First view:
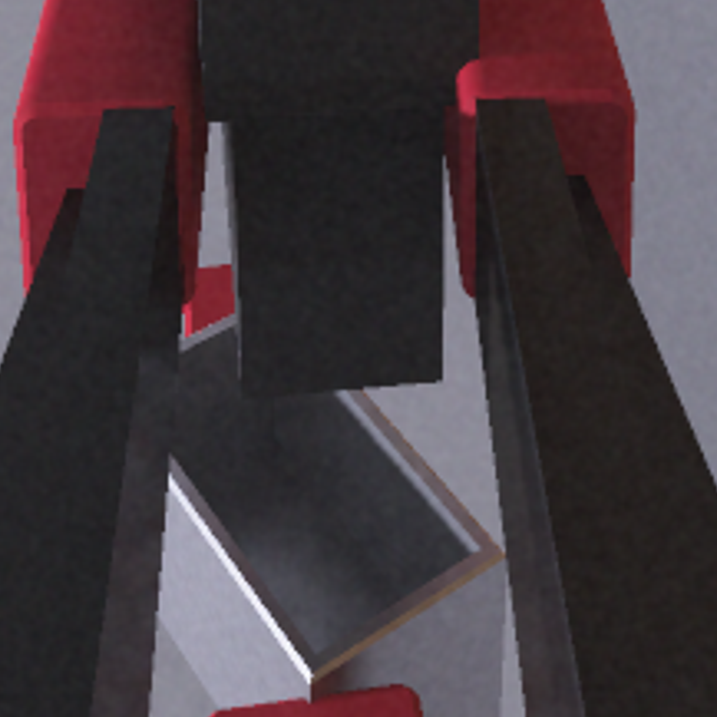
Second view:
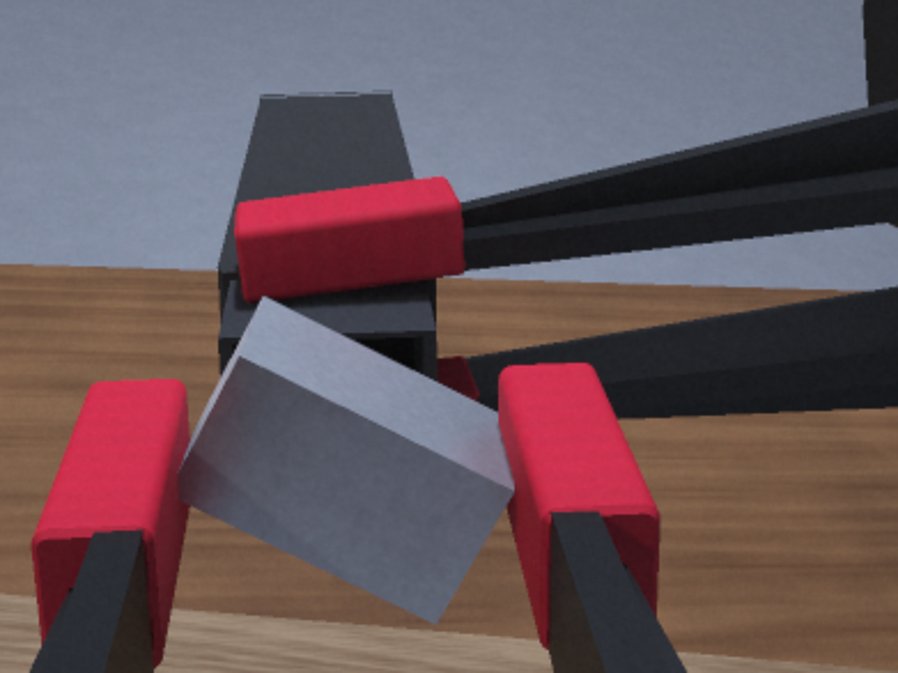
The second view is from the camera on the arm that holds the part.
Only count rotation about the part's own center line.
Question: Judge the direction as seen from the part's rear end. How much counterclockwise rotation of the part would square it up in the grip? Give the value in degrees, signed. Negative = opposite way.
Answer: 28.3
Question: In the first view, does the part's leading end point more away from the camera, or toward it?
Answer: Toward
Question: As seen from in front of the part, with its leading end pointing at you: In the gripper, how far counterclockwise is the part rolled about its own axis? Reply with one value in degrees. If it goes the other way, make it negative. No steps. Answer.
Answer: 28.3
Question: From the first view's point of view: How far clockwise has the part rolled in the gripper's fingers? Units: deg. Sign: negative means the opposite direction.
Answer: -28.3
